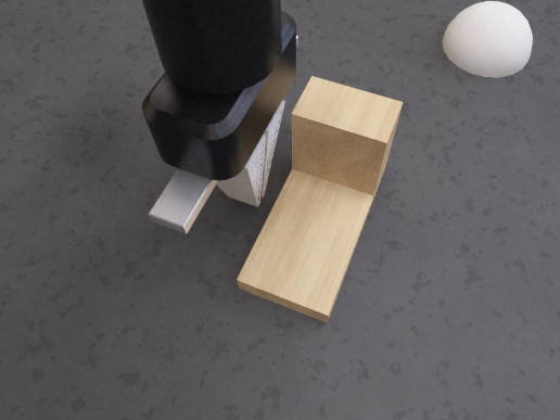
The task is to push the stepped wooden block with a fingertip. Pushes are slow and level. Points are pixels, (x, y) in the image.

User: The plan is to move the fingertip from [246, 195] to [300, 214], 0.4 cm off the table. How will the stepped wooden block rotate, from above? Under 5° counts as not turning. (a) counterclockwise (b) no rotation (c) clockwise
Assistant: a
